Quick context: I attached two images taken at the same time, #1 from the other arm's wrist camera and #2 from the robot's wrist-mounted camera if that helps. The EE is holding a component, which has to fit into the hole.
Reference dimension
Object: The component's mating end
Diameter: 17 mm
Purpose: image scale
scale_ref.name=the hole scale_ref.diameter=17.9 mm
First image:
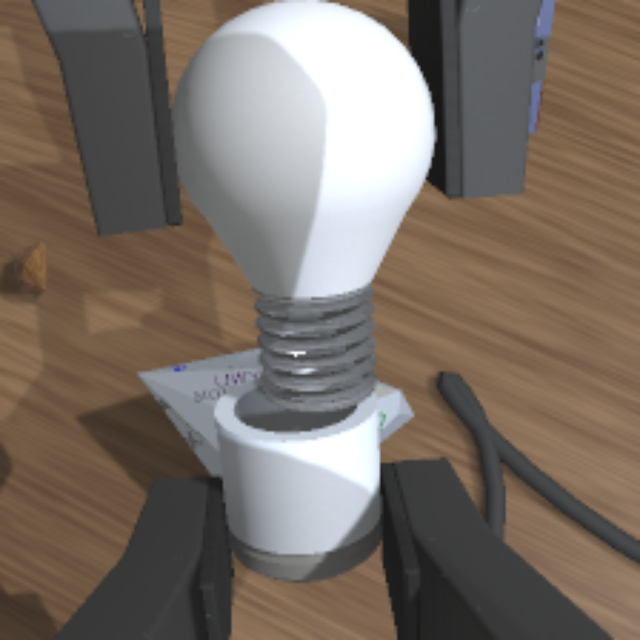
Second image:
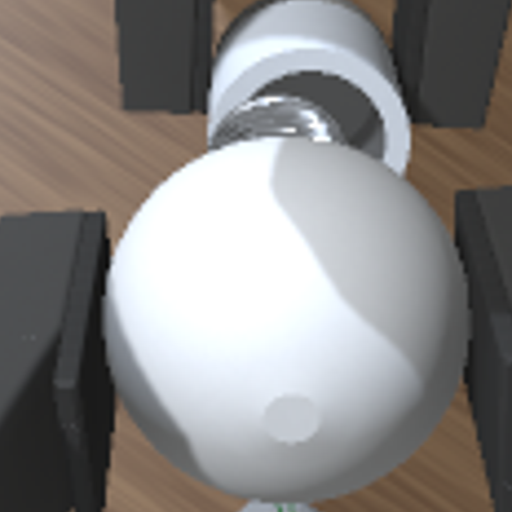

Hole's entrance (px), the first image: (295,404)
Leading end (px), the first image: (319,389)
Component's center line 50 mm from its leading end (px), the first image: (295,37)
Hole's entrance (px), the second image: (309,143)
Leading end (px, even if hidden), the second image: (277,159)
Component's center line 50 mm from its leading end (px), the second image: (290,388)
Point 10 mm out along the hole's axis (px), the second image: (312,178)
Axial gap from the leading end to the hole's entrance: 1.3 mm
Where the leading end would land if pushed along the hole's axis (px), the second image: (277,155)
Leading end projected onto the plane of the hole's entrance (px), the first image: (320,397)
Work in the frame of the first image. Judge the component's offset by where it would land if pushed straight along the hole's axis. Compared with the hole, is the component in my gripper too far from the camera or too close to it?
It's too far from the camera.
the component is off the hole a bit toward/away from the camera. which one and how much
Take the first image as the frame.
away, 1.7 mm
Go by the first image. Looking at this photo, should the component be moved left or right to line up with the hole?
It should be moved left.
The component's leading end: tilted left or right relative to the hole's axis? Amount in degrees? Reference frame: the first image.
0 deg
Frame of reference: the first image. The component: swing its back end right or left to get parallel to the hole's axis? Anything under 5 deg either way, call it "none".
none
